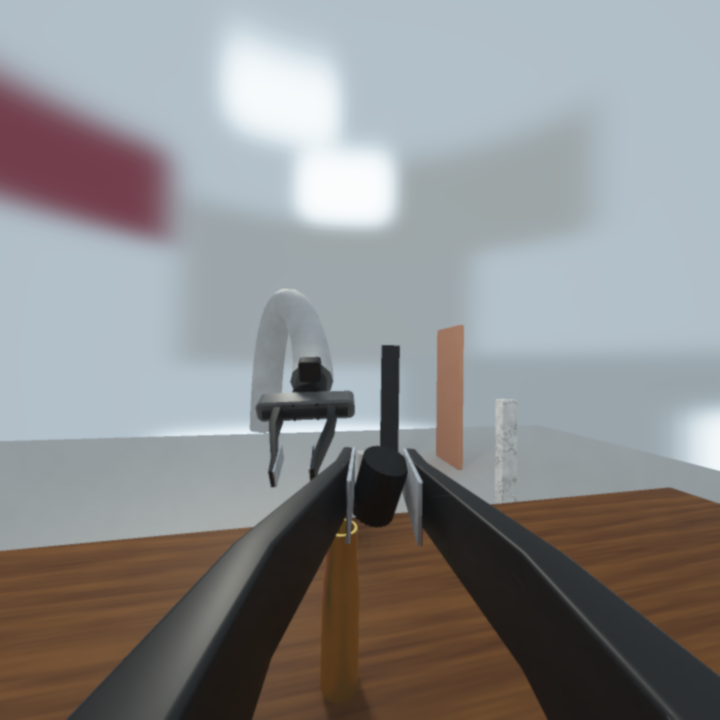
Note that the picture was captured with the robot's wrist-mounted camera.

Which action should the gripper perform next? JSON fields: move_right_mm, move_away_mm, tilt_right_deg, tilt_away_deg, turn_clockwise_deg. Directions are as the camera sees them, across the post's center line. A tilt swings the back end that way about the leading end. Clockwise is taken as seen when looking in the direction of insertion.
{"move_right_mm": -14.7, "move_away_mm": 8.3, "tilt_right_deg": -12, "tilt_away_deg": 17, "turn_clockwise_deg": 0}
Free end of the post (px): [342, 526]
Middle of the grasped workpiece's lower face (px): [371, 508]
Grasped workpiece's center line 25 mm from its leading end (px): [384, 465]
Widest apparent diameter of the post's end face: 31 px
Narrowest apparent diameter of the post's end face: 18 px
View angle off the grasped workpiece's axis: 49 deg
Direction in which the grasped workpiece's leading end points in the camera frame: [-0.23, 0.94, 0.26]
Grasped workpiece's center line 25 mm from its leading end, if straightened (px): [372, 456]
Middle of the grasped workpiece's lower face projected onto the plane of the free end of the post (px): [371, 537]
